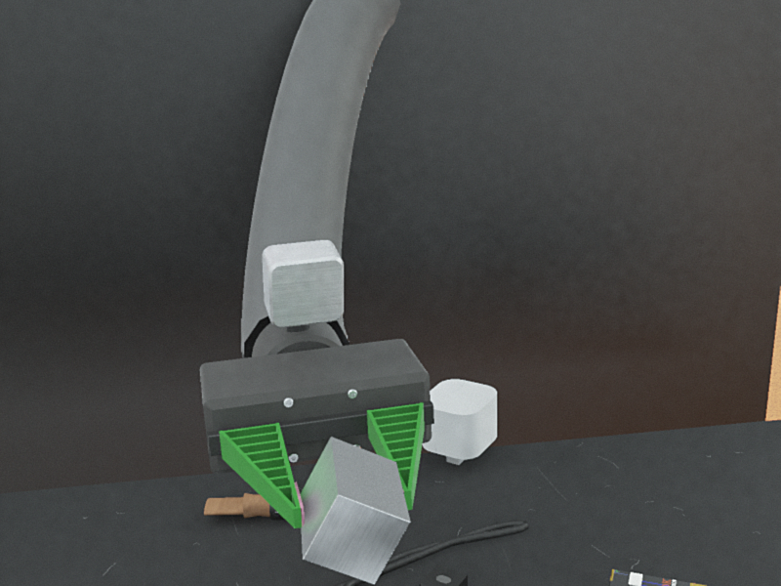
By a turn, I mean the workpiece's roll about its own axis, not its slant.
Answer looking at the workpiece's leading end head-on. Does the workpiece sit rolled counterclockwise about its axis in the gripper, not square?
No

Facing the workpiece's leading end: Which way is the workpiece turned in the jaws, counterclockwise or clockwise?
Clockwise

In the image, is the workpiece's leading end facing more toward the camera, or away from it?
Toward

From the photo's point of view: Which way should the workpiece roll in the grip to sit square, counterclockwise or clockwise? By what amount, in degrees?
Counterclockwise, 29°
